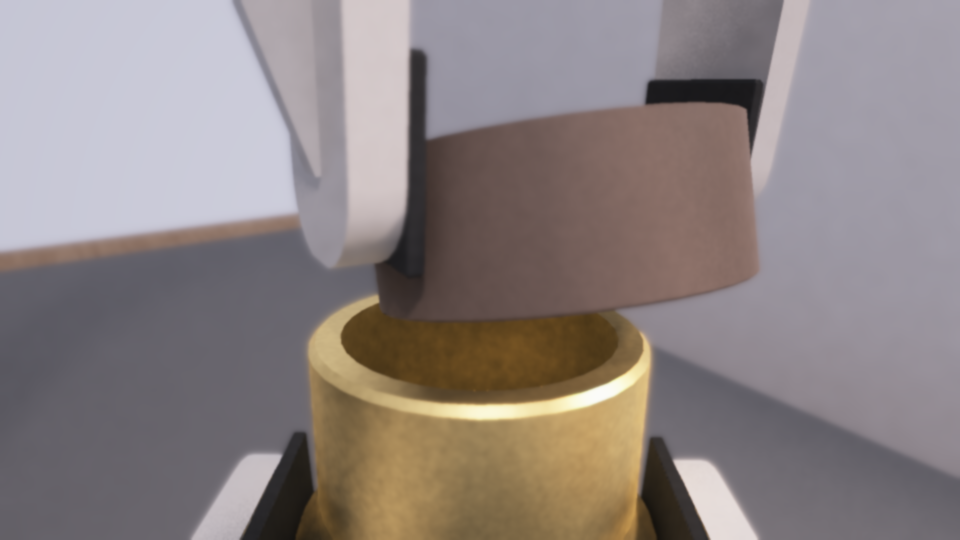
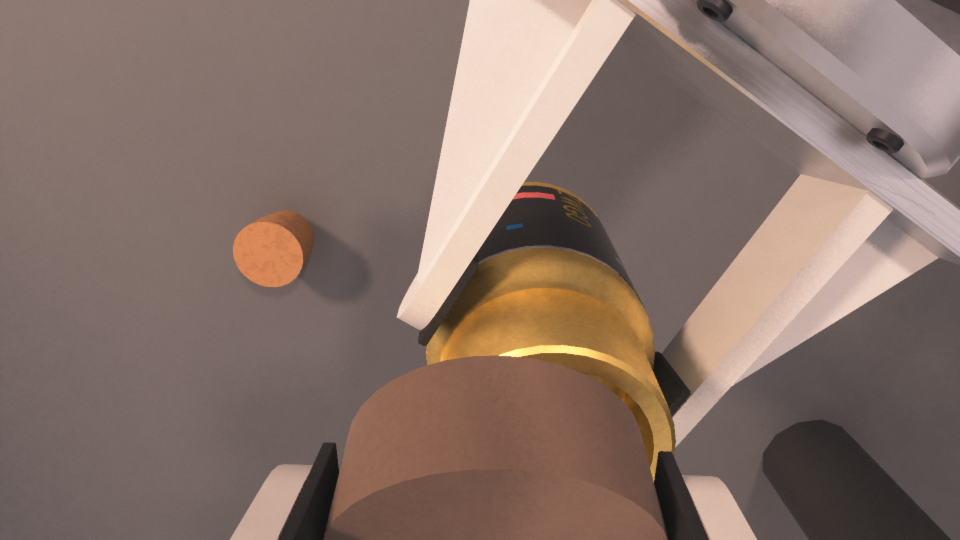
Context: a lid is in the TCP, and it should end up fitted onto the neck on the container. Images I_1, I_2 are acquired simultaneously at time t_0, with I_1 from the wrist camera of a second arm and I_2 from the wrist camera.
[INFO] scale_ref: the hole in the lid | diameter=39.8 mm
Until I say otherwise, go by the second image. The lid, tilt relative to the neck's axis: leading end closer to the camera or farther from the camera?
closer

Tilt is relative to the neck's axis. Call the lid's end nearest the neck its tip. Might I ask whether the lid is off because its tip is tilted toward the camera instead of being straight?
Yes
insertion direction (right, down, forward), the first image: [-0.01, 0.97, 0.26]
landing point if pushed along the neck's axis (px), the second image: (494, 433)
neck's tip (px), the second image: (550, 454)
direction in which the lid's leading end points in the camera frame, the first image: [0.12, 0.99, 0.08]

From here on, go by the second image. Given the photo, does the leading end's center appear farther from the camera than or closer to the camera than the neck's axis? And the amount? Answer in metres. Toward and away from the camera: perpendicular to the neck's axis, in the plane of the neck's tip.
closer, 0.0046 m

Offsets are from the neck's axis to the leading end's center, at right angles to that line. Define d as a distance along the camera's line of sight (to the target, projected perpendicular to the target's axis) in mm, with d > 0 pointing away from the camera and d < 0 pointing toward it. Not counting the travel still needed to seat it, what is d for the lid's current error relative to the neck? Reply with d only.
-4.6
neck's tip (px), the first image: (479, 327)

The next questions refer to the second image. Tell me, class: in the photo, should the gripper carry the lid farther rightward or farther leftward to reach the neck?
It should carry it farther rightward.

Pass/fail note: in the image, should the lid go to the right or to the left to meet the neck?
To the right
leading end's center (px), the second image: (493, 456)
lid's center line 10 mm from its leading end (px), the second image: (494, 521)
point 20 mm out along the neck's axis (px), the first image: (481, 156)
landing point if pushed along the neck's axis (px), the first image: (558, 323)
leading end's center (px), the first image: (560, 284)

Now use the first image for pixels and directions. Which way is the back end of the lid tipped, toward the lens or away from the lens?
Away from the lens

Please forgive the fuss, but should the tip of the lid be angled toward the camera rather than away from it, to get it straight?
No
